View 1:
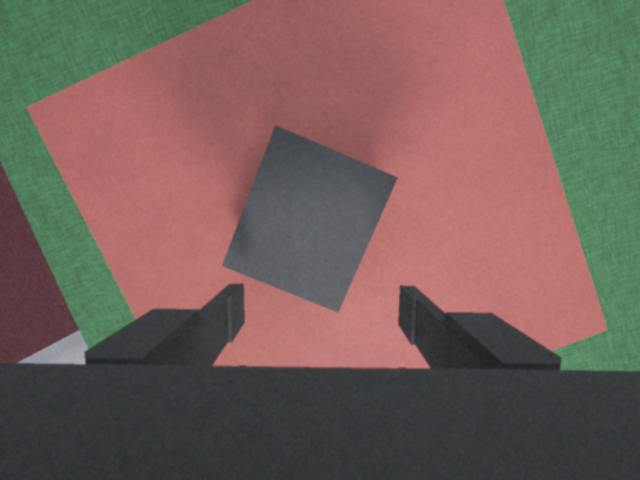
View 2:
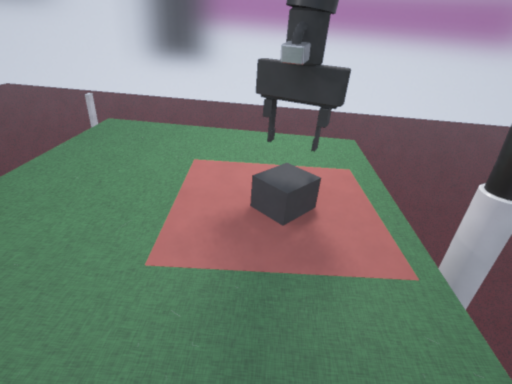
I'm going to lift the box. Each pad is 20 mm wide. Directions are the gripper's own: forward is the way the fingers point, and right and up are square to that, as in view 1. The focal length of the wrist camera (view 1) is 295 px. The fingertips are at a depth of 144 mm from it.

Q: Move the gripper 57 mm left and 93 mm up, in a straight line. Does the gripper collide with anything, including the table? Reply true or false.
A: false

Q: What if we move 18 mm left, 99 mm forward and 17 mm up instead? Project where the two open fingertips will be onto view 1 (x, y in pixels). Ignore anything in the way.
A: [253, 242] and [345, 243]

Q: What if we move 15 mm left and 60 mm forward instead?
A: [246, 273] and [354, 274]
